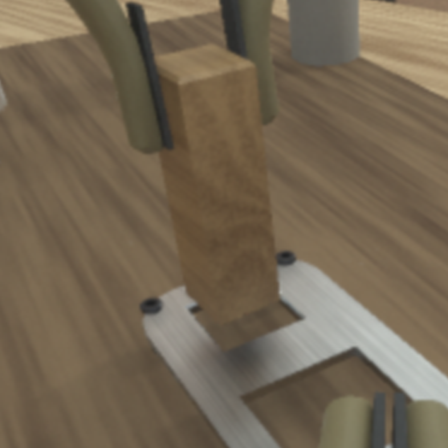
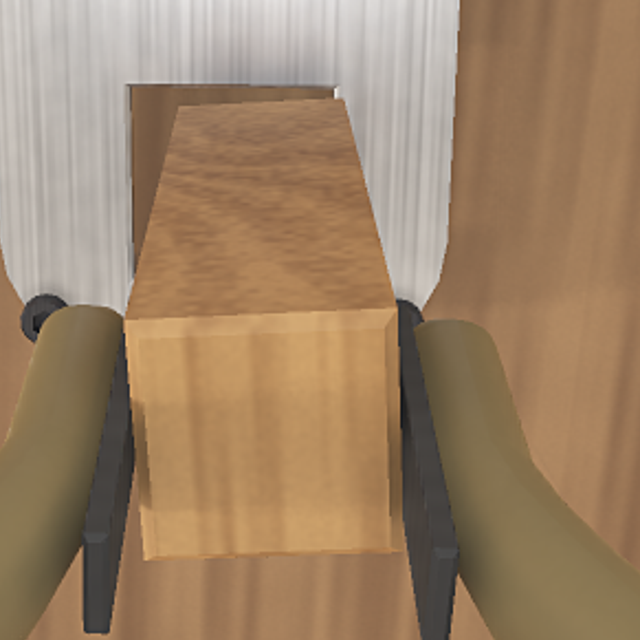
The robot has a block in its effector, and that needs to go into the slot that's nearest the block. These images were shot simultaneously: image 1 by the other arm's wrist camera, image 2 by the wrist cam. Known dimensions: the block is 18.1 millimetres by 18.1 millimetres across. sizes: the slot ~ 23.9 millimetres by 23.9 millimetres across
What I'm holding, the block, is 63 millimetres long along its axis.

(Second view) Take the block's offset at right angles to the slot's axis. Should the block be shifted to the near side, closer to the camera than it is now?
No
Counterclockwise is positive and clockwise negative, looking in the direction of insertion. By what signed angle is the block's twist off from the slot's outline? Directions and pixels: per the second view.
+4°
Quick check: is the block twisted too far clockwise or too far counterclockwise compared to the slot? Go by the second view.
counterclockwise
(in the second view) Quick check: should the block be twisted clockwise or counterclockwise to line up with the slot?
clockwise
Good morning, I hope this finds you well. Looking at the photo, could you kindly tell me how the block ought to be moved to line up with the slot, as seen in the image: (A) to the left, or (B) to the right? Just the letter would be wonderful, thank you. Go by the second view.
A
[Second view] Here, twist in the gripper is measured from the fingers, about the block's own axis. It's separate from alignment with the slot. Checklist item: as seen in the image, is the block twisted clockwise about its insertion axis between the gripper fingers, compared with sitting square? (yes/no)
No
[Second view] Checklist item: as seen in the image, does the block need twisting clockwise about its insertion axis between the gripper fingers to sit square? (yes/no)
Yes
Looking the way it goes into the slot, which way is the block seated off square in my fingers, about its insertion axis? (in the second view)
Counterclockwise
